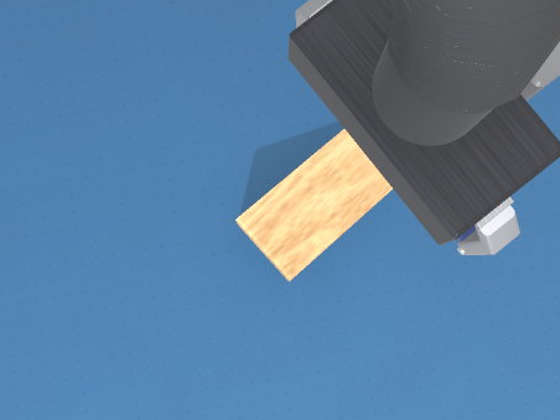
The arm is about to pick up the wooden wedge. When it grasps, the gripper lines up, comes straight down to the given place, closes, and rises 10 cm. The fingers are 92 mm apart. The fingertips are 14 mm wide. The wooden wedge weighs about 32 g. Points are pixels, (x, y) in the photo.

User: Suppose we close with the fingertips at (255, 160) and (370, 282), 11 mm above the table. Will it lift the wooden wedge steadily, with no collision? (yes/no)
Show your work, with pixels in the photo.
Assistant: Way in: clear.
The fingers overlap it by 9 mm from their tips.
Width at the pads: 42 mm
Once gripped, the pads press on it head-on.
Weight: about 32 g
Center of mass: (305, 214), 0 mm horizontally from the middle of where it's gripped
The pads can hold that.
Answer: yes
